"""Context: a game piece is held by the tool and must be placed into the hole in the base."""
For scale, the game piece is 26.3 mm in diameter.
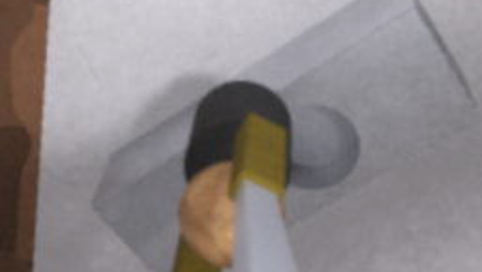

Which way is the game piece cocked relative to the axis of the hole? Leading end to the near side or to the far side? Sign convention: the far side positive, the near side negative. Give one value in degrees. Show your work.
Leading end at (243, 125)
50 mm back along its center line: (230, 223)
If it were straight, that would be at (230, 225)
The difference has a component of 2.3 px to the near side
At about 3.82 px/mm, that's 2.3 / 3.82 = 0.6 mm
Its tail end leans asin(0.6 / 50) = 1° that way, so its leading end points to the far side
Answer: 1
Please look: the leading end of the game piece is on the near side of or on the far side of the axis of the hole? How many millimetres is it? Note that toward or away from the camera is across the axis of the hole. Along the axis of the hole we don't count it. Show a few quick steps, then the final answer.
Leading end at (243, 125), hole at (312, 148)
Gap along the axis ≈ 5.7 mm
Pushed straight in, it lands at (244, 116)
Its miss has a component of 28.8 px to the near side
Scale that way ≈ 3.22 px/mm
Offset = 28.8 / 3.22 = 8.9 mm
Answer: Near side, 8.9 mm
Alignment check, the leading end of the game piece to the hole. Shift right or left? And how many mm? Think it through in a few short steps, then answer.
Leading end at (243, 125), hole at (312, 148)
Gap along the axis ≈ 5.7 mm
Pushed straight in, it lands at (244, 116)
Its miss has a component of 69.4 px left
Scale that way ≈ 3.58 px/mm
Offset = 69.4 / 3.58 = 19.4 mm
Answer: Right, 19.4 mm
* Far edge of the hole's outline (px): (309, 189)
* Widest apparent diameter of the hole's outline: 96 px
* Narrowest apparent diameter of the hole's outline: 85 px
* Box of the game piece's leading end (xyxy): [196, 81, 289, 166]
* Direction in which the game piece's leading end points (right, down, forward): [-0.02, -0.53, 0.85]
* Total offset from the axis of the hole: 21.3 mm
